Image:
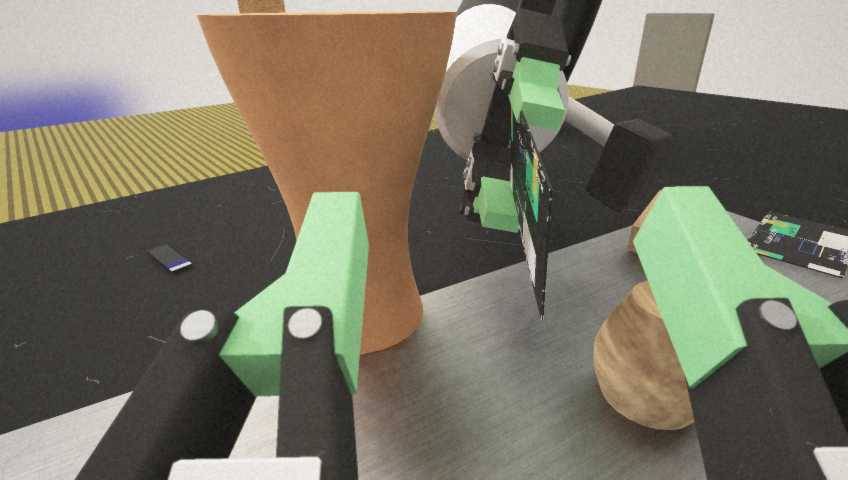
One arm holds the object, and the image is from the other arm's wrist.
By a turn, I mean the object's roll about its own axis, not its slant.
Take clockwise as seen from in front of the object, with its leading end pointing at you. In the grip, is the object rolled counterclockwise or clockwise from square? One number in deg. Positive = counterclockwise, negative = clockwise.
17
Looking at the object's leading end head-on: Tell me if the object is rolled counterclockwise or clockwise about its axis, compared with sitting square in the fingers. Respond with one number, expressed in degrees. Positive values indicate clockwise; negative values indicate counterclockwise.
-17
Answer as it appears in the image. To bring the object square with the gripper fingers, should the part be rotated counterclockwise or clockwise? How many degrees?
clockwise, 17°
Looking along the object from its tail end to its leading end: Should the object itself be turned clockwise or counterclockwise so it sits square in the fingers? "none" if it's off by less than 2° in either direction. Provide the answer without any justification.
counterclockwise
